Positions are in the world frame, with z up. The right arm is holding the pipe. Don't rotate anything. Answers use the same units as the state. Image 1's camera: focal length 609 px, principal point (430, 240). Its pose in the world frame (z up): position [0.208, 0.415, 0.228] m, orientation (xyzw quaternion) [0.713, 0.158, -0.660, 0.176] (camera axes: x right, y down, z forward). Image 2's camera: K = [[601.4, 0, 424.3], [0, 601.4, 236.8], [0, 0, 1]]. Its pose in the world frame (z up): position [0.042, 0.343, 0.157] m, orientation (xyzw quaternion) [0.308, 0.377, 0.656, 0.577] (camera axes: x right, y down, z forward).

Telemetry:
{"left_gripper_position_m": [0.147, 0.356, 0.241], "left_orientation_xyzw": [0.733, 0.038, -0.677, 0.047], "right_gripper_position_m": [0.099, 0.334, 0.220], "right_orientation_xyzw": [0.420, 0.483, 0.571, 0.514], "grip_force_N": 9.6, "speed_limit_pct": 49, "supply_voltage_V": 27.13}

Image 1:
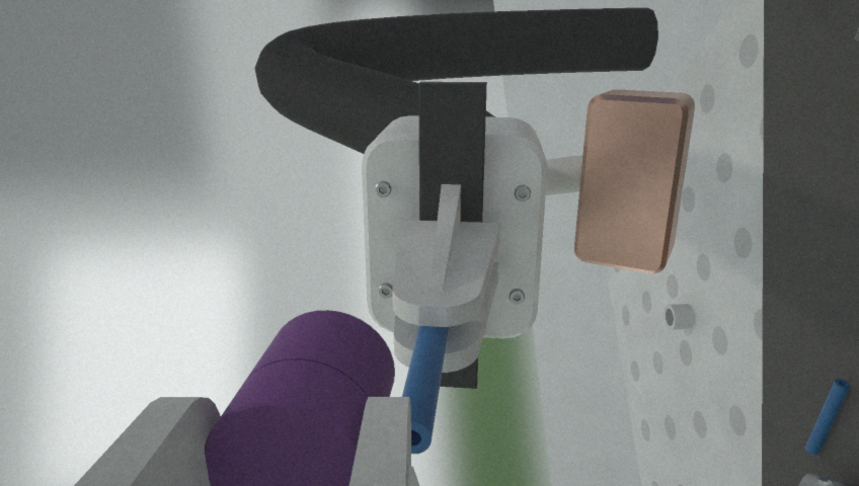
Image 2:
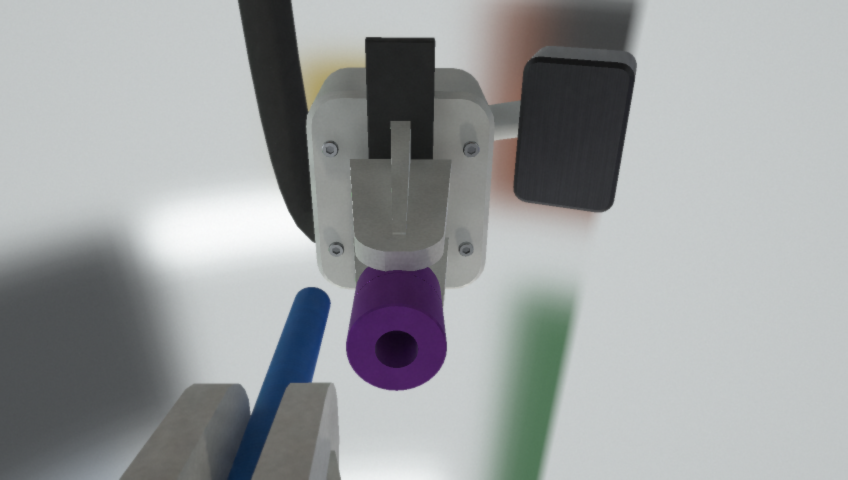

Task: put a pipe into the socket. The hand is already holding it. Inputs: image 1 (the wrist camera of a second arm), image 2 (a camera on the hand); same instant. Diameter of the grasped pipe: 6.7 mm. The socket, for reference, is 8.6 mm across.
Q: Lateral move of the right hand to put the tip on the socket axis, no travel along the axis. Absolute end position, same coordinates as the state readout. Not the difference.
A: [0.095, 0.349, 0.232]
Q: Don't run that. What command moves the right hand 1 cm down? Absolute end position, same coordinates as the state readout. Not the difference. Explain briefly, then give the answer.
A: Now at [0.099, 0.334, 0.220]
Move by [0.000, 0.000, -0.010]
x: 0.099 + 0.000 = 0.099
y: 0.334 + 0.000 = 0.334
z: 0.220 - 0.010 = 0.210
Answer: [0.099, 0.334, 0.210]
